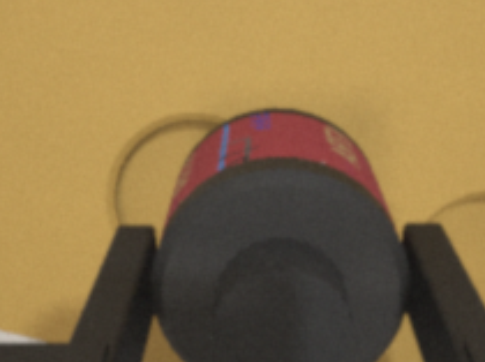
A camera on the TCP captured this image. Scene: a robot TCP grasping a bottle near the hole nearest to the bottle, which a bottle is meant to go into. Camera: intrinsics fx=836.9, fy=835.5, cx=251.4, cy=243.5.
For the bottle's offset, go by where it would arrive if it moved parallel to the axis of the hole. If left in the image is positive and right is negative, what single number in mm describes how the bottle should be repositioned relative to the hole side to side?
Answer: +21 mm

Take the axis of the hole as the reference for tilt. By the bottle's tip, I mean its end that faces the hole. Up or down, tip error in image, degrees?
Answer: Up 8.3°

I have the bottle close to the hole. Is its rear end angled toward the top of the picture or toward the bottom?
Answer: Bottom

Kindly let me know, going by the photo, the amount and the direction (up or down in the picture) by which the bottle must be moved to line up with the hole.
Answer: Down, 9 mm

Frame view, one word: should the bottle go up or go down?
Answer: down

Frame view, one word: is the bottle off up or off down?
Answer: up
